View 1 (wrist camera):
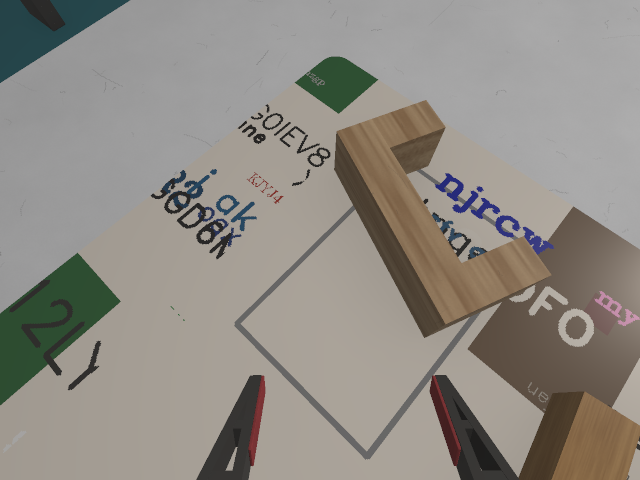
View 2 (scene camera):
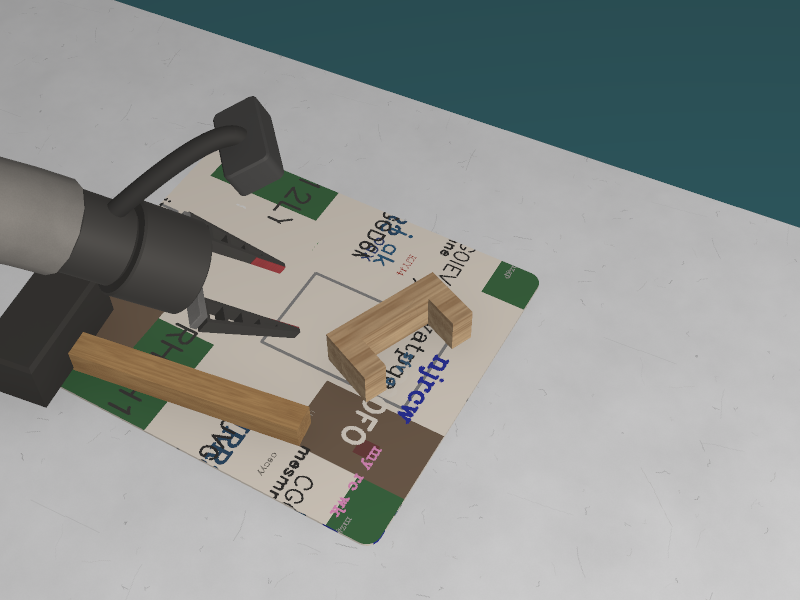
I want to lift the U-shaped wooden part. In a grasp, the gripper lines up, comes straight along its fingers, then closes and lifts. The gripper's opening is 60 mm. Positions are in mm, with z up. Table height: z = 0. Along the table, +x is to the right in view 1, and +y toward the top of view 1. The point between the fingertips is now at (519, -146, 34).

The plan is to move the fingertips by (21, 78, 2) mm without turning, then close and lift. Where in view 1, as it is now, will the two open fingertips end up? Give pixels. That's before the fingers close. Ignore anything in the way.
(322, 193) and (457, 193)

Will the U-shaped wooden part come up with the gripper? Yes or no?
No

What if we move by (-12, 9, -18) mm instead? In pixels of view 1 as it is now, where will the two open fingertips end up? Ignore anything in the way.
(244, 363) and (388, 362)

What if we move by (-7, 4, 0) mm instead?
(246, 371) and (410, 371)
